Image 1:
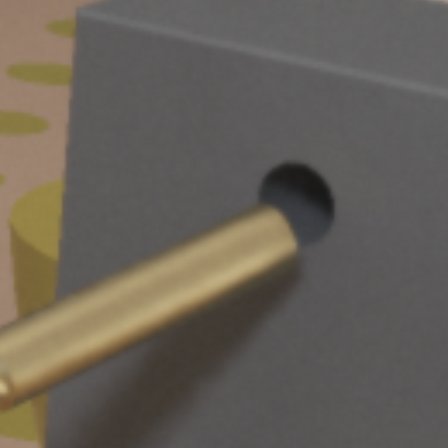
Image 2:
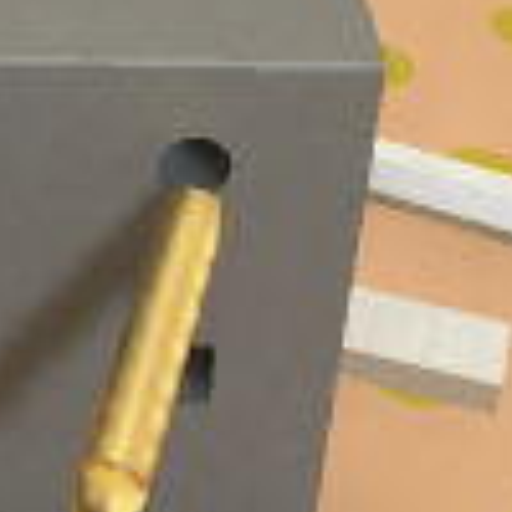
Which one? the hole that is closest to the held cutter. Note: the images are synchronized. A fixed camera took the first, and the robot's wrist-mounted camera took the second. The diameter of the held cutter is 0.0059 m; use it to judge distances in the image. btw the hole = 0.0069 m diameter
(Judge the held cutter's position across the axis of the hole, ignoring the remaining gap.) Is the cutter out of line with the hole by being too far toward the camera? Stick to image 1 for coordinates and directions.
No
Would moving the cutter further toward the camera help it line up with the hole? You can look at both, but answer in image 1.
Yes
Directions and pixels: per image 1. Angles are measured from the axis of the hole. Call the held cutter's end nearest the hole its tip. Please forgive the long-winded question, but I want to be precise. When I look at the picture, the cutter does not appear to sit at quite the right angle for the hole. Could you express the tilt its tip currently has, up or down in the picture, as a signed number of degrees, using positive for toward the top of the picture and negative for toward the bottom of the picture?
+2°
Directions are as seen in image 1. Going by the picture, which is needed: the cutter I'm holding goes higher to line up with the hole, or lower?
higher
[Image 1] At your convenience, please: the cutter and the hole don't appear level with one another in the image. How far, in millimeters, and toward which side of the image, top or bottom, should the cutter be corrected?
Toward the top, 1.6 mm
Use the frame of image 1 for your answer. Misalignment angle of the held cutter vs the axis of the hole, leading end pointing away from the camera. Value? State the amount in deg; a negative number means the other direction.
-23
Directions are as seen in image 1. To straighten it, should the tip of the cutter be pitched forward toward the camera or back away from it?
The tip should be pitched back away from the camera.
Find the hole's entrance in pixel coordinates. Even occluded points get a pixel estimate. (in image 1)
(296, 204)
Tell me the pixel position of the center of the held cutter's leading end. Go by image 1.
(276, 235)
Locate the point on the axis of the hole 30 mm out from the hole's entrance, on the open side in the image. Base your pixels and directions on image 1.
(91, 290)
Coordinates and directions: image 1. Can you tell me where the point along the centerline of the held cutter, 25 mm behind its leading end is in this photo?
(28, 357)
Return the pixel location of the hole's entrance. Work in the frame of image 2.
(194, 167)
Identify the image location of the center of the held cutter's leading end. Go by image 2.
(196, 203)
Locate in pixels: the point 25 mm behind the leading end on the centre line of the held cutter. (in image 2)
(125, 440)
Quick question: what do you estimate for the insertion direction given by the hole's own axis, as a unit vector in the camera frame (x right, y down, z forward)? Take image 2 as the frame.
[-0.03, -0.49, 0.87]
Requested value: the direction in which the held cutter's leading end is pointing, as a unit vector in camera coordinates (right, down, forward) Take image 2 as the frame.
[0.29, -0.66, 0.70]
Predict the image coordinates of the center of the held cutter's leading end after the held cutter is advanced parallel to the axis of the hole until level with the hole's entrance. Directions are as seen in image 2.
(193, 184)
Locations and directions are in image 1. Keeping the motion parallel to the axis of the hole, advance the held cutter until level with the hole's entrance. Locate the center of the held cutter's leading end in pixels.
(294, 228)
